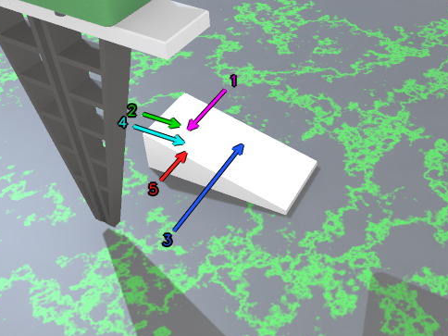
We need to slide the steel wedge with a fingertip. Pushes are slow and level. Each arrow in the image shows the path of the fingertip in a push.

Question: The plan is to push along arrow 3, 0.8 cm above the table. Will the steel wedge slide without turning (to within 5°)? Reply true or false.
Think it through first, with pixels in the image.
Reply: The push goes from [174, 229] to [241, 145].
In the image, it goes mostly up.
The center of mass is at [215, 149].
The push's line passes right of the center of mass.
Pushing up, right of the center of mass, turns it counterclockwise.
Answer: false
